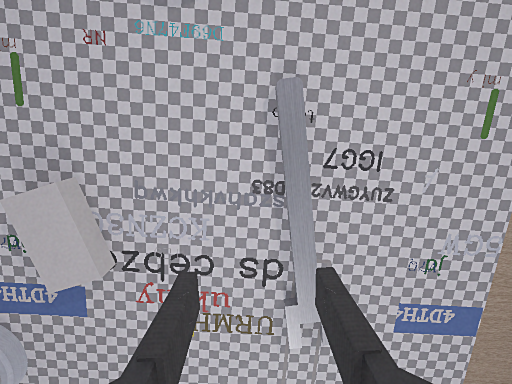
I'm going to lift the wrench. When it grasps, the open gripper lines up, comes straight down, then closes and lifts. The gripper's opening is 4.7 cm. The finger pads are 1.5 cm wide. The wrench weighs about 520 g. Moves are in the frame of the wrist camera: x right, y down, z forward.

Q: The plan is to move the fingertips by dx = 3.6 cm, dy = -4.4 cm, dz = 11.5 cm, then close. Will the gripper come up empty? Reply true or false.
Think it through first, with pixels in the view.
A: Open fingertips: (271, 187) and (329, 185)
Their height above the table: 1.6 cm
Way in: clear.
Between the pads: nothing. They close 0.4 cm short of it.
Answer: true

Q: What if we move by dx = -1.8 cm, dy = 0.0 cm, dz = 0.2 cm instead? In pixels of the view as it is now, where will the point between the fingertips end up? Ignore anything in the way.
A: (214, 286)

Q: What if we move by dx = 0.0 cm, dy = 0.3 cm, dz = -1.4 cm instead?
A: (257, 310)
